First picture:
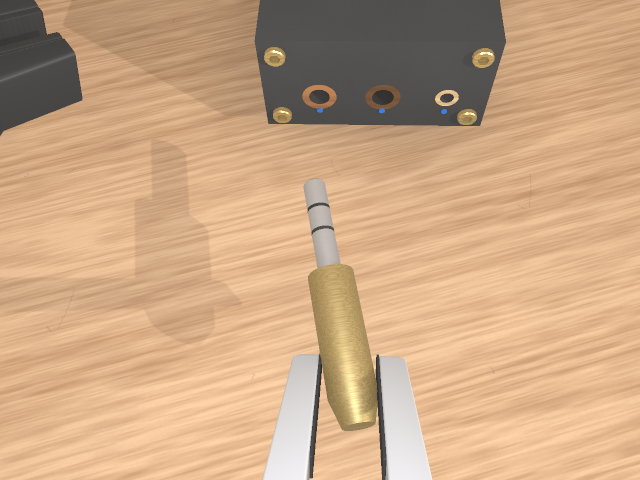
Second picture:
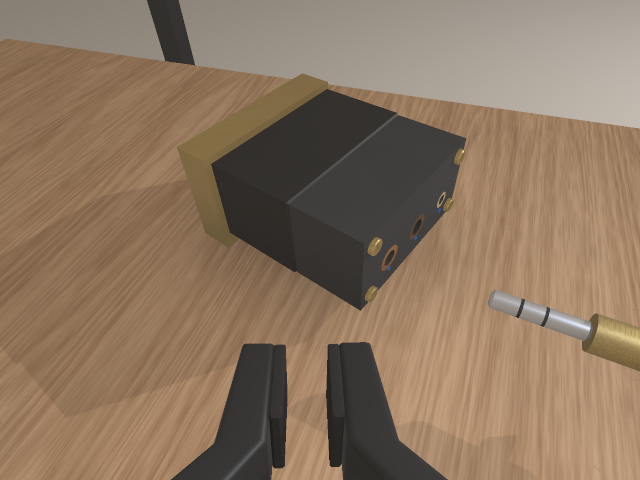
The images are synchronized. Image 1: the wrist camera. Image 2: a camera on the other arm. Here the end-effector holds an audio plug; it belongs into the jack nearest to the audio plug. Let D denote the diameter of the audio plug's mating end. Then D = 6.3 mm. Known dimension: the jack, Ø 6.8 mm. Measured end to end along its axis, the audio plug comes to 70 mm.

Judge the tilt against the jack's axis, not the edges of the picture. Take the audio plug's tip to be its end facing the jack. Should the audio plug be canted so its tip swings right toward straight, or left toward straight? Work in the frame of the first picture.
Right
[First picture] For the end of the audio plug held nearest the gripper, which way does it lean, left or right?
right
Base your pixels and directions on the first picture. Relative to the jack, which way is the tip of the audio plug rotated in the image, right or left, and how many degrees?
Left, 11 degrees
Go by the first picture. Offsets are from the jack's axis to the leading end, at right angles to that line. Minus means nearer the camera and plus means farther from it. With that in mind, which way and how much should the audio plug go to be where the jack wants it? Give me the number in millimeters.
+5.9 mm
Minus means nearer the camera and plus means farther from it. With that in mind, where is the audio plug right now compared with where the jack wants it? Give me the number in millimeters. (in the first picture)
-5.9 mm
